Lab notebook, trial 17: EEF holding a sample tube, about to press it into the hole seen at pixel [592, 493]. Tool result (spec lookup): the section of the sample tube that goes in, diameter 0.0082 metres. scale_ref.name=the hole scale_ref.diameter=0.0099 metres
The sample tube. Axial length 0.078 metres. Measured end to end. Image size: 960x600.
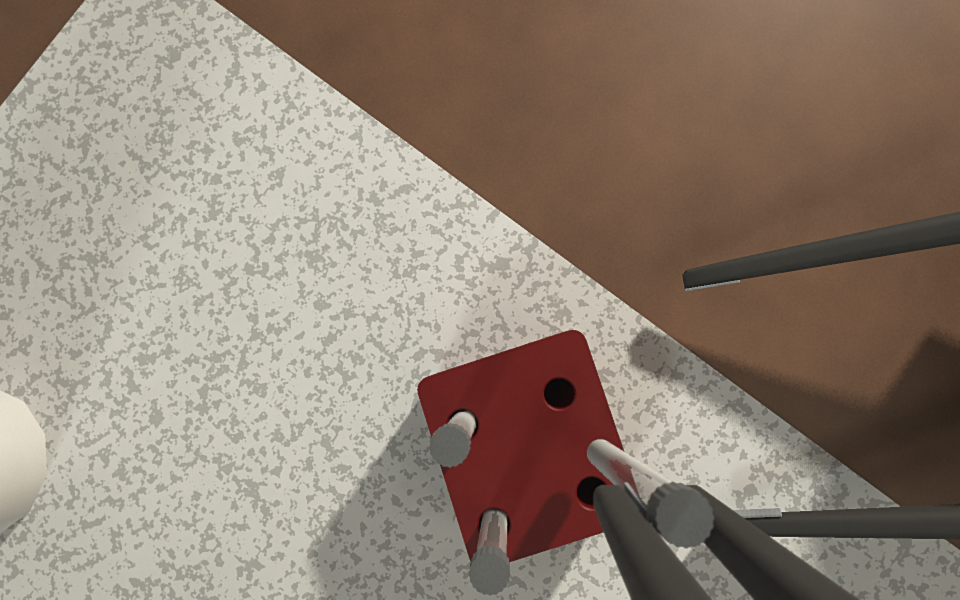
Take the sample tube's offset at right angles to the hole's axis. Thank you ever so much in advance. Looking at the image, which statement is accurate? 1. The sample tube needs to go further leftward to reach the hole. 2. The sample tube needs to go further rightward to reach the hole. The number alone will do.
1

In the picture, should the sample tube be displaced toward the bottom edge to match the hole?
Yes

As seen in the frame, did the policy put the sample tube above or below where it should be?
Above

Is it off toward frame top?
Yes

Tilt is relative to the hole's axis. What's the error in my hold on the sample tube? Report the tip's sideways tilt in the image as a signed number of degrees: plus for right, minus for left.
-3°

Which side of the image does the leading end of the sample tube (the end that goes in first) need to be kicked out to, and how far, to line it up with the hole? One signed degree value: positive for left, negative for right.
-3°

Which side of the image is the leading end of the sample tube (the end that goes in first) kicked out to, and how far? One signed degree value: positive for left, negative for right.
3°
